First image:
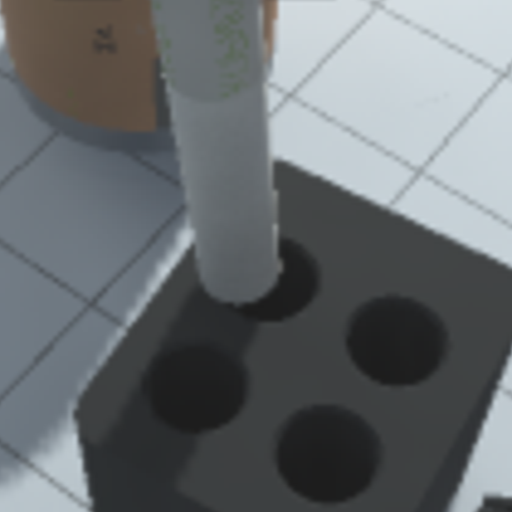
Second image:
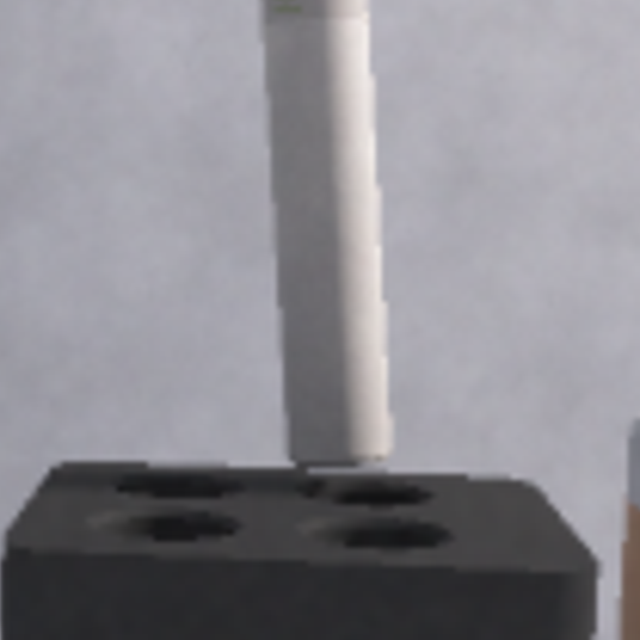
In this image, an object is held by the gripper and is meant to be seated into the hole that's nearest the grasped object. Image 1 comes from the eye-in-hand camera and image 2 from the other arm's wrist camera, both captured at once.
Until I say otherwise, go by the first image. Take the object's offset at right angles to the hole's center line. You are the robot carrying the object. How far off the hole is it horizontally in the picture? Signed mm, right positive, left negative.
-4.9 mm
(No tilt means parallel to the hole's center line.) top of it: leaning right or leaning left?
left
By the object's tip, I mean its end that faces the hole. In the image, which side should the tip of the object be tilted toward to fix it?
Left
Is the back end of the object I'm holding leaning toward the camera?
Yes.
